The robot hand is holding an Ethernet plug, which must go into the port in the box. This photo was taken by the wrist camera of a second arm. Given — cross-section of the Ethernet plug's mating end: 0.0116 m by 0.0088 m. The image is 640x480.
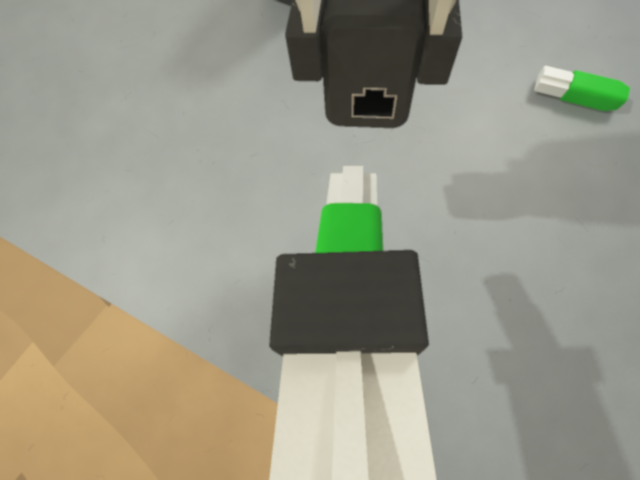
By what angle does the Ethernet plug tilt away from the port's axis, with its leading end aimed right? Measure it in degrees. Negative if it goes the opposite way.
-1
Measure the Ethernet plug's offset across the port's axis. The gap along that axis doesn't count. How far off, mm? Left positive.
4.2 mm
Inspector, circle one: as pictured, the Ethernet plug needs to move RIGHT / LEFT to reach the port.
Right
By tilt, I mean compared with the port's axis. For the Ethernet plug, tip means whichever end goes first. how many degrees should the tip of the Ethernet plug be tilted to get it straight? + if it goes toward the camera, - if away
+15°
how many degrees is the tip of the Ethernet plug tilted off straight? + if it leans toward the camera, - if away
-15°
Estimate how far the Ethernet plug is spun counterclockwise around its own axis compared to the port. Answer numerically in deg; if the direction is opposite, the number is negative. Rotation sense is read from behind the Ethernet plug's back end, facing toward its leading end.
2
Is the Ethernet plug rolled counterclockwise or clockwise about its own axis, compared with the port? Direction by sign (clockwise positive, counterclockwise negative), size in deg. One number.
-2
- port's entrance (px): x=373, y=106
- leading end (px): x=353, y=183
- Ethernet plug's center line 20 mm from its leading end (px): x=350, y=236
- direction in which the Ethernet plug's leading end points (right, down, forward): [0.08, -0.71, 0.70]
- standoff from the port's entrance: 30.4 mm
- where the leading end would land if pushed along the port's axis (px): x=359, y=107
